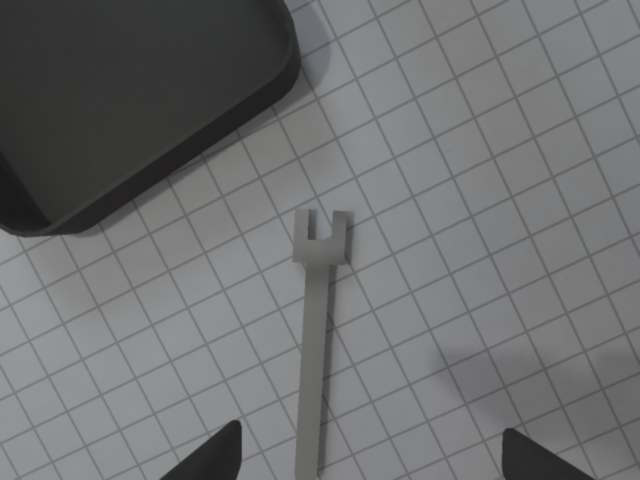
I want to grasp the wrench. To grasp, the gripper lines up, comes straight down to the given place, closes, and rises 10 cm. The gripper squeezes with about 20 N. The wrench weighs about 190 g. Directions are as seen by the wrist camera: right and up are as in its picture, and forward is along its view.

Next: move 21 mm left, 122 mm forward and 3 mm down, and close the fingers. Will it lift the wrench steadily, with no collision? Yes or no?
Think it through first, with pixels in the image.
Open fingertips: [248, 341] and [371, 344]
Their height above the table: 13 mm
Way in: clear.
Between the pads: nothing. They close 5 mm short of it.
Answer: No

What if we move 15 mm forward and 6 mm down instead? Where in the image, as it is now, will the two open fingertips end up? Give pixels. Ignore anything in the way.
[250, 436] and [480, 443]
